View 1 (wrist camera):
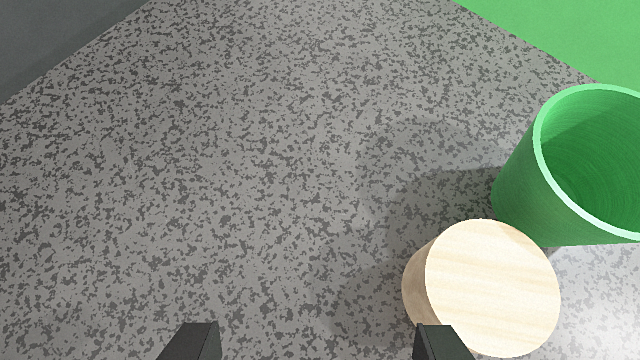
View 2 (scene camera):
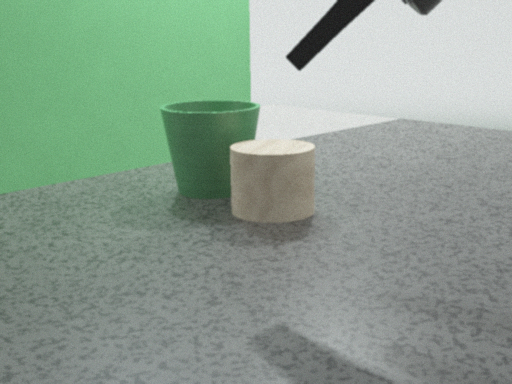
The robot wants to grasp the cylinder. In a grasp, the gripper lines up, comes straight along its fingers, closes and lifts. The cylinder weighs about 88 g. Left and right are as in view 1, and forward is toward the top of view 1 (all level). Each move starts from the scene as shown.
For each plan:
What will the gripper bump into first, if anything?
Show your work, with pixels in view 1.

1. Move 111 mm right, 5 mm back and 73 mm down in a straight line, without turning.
Path of the gripper's tip: [317, 338] to [564, 343]
Height above the table: 116 mm to 43 mm
After 117 mm, a finger hits the cylinder at [482, 352].
Answer: The cylinder

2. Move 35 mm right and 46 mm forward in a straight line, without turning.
Path of the gripper's tip: [317, 338] to [430, 176]
Height above the table: 116 mm to 116 mm
Nothing is in the way.
Answer: Nothing

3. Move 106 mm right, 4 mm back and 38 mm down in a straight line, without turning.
Path of the gripper's tip: [317, 338] to [614, 347]
Height above the table: 116 mm to 78 mm
Nothing is in the way.
Answer: Nothing
